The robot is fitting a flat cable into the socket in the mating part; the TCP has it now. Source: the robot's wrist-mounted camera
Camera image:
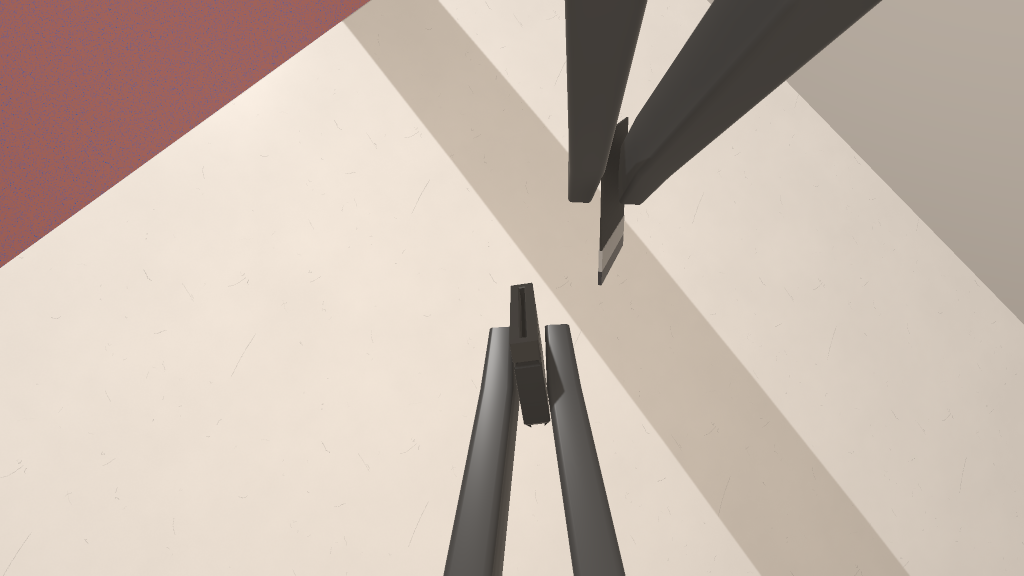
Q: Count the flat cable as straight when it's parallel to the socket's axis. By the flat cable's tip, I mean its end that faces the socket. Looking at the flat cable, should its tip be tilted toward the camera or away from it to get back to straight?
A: toward
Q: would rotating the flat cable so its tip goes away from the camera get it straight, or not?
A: no
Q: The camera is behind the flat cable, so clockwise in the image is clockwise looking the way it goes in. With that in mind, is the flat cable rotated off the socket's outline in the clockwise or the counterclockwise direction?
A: It's rotated off in the clockwise direction.
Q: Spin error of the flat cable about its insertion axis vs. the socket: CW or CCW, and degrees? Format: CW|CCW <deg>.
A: CW 23
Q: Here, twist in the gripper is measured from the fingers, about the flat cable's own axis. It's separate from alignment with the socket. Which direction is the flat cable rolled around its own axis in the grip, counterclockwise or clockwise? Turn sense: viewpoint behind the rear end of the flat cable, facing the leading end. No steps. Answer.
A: clockwise
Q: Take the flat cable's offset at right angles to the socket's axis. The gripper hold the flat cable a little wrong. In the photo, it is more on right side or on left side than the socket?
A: Right side
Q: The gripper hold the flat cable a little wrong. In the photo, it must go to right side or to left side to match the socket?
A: Left side
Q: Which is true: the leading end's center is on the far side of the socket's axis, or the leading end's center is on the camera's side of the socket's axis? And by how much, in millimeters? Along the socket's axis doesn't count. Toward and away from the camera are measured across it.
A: 22.0 mm to the far side
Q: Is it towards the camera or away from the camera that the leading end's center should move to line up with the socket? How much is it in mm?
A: 22.0 mm towards
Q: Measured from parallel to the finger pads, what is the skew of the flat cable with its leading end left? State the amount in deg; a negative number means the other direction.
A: -6
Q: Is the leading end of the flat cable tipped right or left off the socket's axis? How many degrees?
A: 6° left
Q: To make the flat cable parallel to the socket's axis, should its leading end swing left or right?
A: right
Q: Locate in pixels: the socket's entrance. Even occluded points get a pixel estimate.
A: (522, 309)
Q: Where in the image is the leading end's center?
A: (611, 263)
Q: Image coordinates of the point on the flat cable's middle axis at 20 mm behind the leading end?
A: (614, 197)
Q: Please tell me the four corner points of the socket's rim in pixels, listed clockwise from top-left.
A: (519, 287), (524, 286), (526, 336), (520, 337)
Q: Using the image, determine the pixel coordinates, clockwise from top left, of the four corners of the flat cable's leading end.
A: (619, 245), (622, 245), (601, 285), (598, 284)
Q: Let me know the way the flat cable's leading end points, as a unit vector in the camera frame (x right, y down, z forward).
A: [0.06, 0.89, 0.44]
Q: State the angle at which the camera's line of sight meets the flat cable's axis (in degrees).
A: 66
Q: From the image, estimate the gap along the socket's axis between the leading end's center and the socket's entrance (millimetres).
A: 1.5
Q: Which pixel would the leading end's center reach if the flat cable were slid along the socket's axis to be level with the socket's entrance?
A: (611, 268)
